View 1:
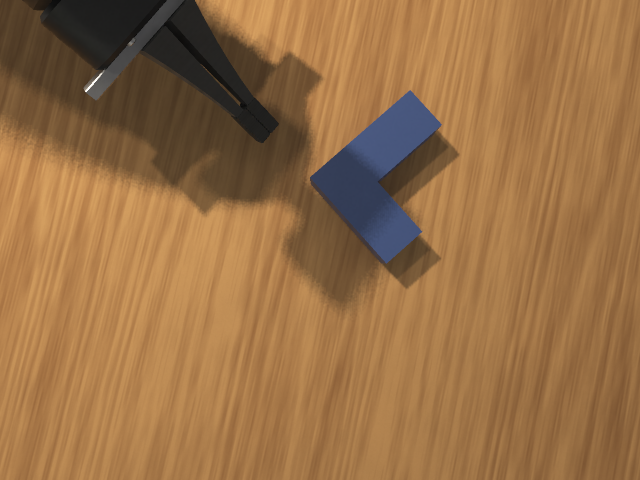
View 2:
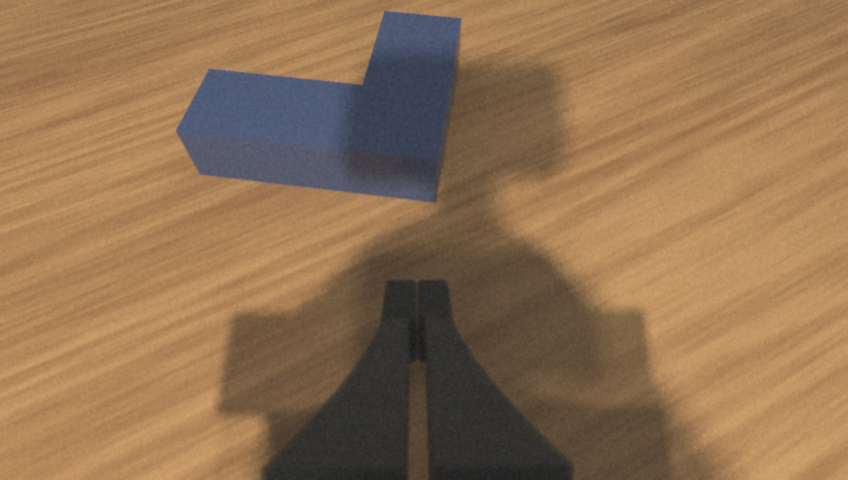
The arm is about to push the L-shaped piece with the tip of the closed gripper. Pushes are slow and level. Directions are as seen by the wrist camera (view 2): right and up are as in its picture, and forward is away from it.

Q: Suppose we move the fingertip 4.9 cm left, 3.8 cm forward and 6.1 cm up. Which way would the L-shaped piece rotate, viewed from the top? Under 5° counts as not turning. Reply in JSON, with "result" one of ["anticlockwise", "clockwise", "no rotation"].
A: {"result": "clockwise"}

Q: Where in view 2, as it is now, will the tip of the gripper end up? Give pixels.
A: (266, 98)

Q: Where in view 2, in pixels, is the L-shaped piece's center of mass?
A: (354, 113)

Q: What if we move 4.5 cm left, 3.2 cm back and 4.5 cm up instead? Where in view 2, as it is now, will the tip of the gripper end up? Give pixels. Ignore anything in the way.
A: (175, 81)

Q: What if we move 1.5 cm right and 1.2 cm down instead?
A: (475, 347)

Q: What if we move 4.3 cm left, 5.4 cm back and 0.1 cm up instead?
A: (119, 335)

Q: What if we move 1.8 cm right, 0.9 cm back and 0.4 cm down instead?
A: (493, 319)
